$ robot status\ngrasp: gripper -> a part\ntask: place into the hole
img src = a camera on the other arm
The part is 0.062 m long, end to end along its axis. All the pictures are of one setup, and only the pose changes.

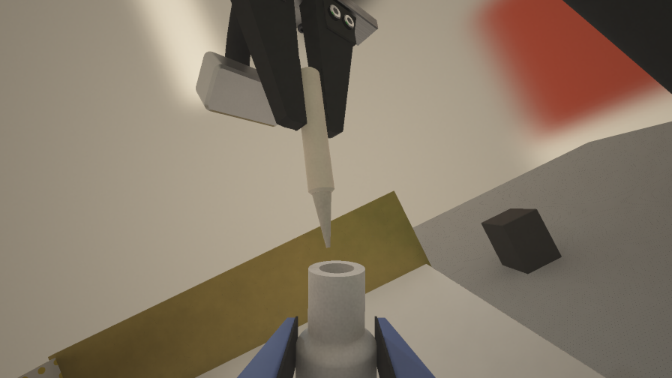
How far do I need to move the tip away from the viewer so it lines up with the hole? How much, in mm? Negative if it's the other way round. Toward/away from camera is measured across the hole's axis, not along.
-1.3
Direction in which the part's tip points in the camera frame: [0.13, 0.97, -0.22]

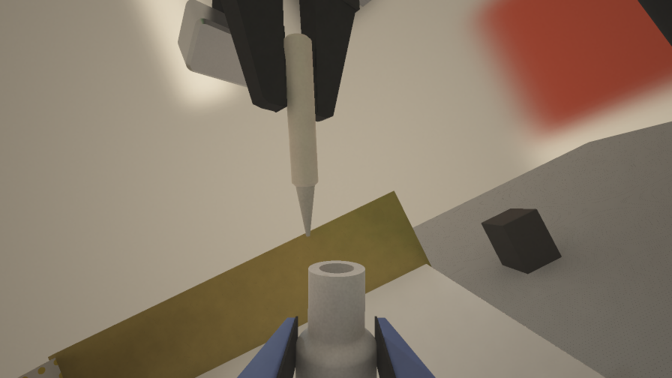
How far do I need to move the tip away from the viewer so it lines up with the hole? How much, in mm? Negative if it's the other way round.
-9.1
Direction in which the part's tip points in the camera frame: [0.04, 0.99, 0.15]

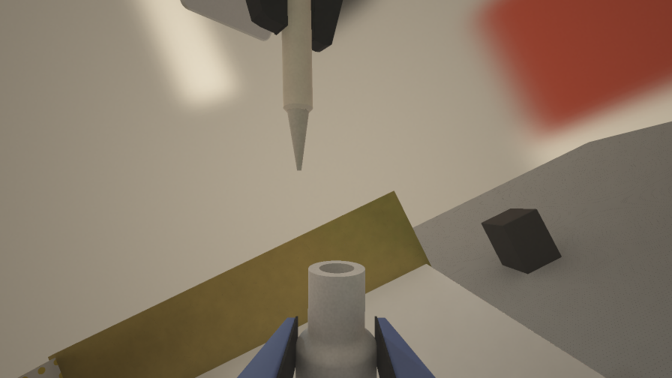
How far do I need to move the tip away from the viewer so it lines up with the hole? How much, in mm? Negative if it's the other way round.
3.1
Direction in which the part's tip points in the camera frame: [0.02, 1.00, -0.02]

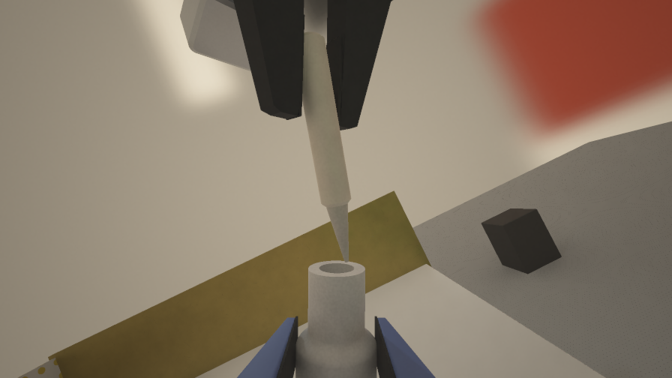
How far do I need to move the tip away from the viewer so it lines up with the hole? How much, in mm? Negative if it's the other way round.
3.2
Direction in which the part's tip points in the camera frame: [0.17, 0.98, 0.13]

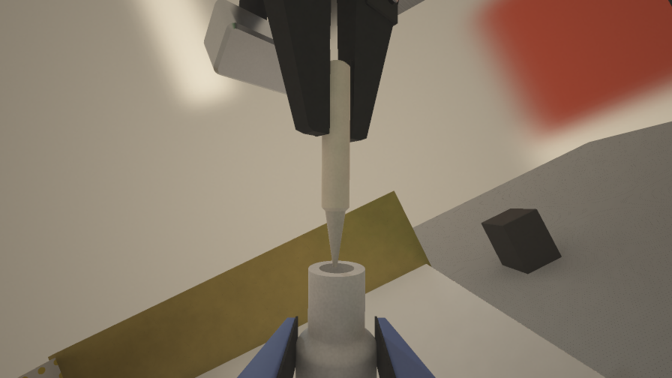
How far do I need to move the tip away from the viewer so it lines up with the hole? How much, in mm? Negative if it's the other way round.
-0.8
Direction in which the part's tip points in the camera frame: [-0.01, 1.00, -0.01]
